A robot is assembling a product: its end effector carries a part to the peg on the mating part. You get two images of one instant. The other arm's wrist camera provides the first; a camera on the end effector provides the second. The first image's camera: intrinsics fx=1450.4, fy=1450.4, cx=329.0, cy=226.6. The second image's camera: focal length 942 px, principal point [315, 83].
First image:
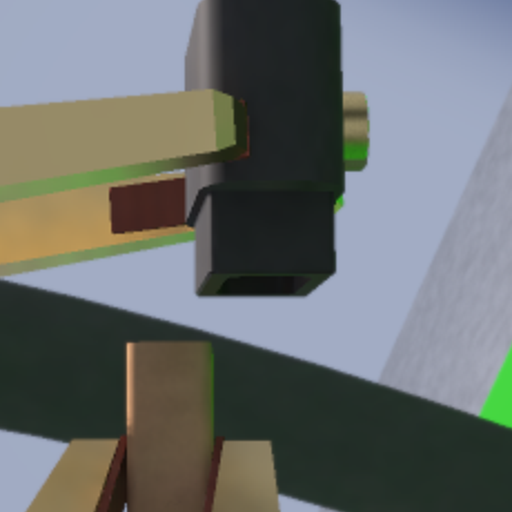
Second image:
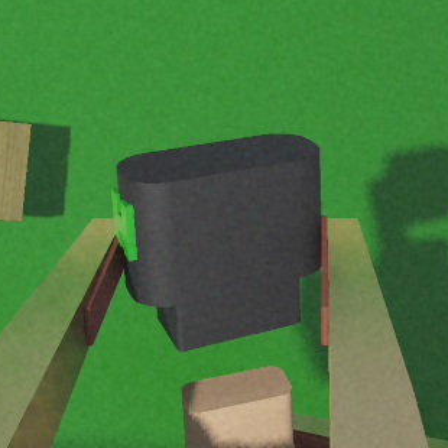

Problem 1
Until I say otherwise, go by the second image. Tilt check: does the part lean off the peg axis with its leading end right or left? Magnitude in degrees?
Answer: 0 deg

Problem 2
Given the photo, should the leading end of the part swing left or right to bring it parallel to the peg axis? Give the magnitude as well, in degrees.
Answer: 0 deg

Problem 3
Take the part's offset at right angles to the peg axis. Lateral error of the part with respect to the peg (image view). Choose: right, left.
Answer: Left

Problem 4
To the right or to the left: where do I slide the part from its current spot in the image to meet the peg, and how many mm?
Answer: To the right, 0.8 mm

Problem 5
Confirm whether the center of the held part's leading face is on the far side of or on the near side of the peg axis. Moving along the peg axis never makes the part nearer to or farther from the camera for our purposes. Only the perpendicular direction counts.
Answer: far side

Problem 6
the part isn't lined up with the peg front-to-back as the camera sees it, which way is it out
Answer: back, away from the camera

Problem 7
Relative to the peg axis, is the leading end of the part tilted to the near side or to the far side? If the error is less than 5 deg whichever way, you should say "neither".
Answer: neither

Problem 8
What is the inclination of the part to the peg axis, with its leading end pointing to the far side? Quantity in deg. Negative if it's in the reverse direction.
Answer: 0

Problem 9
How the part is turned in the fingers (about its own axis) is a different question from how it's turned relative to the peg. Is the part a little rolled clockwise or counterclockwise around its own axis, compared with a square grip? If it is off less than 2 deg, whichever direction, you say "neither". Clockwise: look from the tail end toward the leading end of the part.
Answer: counterclockwise

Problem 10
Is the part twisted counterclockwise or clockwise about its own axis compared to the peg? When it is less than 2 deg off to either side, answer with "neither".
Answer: counterclockwise

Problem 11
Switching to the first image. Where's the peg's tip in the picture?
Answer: [171, 348]

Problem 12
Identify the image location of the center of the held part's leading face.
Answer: [262, 286]

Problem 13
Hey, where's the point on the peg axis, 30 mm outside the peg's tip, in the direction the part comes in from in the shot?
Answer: [170, 87]

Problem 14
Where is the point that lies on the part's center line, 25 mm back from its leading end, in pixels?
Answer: [258, 69]

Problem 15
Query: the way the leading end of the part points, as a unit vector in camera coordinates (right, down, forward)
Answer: [0.02, 0.99, -0.16]

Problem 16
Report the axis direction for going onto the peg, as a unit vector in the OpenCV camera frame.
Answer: [0.02, 0.99, -0.16]

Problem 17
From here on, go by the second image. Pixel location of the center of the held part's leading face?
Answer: [228, 320]

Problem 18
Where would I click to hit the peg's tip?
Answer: [236, 388]

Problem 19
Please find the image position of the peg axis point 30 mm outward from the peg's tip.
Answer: [228, 212]

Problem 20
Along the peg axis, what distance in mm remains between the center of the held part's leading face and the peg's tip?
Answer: 6.6 mm

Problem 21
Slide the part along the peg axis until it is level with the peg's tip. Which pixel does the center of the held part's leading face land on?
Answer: [230, 355]

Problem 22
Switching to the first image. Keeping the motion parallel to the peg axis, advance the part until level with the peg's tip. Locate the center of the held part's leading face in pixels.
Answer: [262, 345]
